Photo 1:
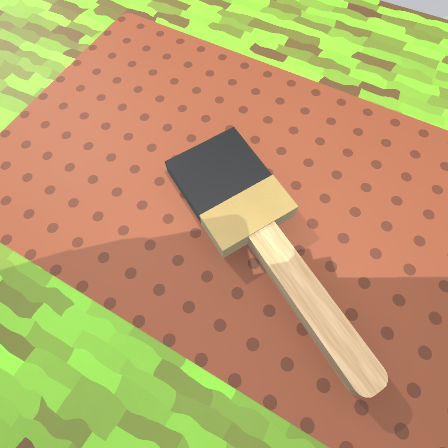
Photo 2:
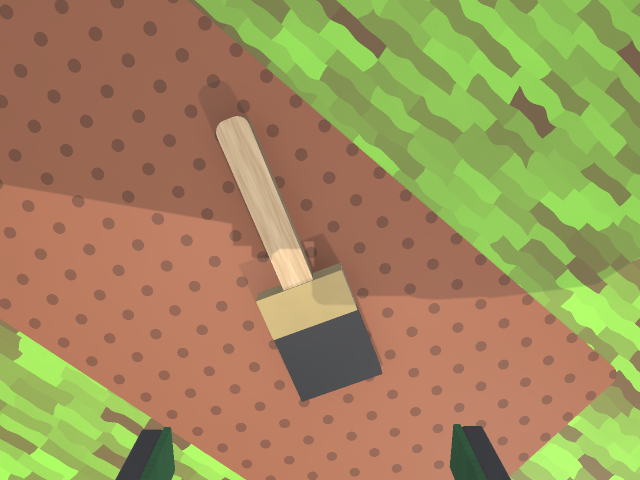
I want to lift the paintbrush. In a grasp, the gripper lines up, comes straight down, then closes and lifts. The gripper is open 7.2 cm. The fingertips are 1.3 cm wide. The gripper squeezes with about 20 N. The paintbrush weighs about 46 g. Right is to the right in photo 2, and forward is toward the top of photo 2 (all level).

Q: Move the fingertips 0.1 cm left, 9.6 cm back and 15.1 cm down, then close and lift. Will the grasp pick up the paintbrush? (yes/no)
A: no
